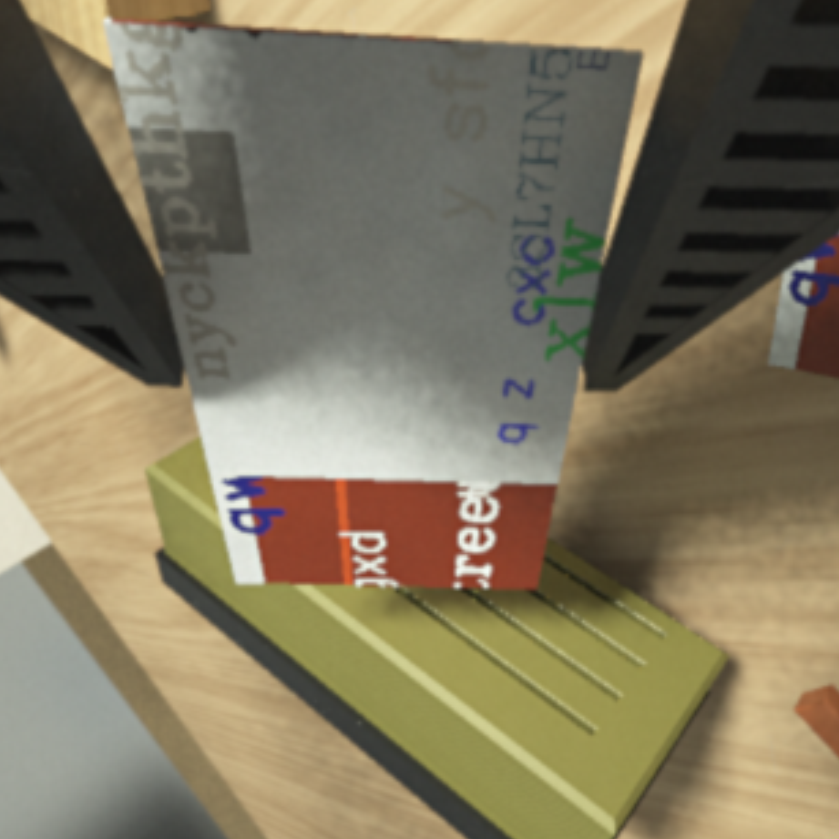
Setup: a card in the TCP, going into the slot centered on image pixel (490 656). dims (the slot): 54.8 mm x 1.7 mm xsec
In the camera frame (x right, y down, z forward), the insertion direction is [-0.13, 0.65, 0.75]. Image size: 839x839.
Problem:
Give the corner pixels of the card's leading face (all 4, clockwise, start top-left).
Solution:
(245, 580), (528, 585), (529, 589), (244, 583)
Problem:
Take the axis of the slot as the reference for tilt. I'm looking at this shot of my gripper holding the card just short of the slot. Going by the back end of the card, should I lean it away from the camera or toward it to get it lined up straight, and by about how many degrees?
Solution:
Toward the camera, 2°
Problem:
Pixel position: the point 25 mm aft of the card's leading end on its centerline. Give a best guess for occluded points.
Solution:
(386, 482)
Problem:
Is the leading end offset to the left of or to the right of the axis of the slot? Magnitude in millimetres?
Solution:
22.9 mm left
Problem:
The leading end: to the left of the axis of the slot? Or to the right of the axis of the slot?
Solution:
left
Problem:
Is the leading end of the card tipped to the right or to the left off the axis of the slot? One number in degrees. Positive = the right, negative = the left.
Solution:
+4
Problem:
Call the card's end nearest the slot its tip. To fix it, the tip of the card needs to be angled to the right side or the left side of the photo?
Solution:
It needs to be angled to the left side.
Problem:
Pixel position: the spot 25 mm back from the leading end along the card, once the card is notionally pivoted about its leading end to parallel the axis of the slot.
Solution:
(397, 489)
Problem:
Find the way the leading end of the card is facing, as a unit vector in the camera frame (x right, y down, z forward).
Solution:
[-0.06, 0.69, 0.72]
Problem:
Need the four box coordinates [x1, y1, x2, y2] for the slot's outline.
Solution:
[397, 587, 593, 733]
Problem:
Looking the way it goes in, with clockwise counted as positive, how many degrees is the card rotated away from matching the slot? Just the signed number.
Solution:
-39
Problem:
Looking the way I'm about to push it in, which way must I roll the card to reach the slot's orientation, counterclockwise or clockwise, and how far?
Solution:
Clockwise, 39°.
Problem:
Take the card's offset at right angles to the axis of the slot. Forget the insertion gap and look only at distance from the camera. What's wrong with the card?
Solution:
Too close to the camera.
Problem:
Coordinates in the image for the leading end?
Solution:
(388, 584)
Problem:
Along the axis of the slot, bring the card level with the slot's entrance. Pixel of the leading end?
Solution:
(379, 677)
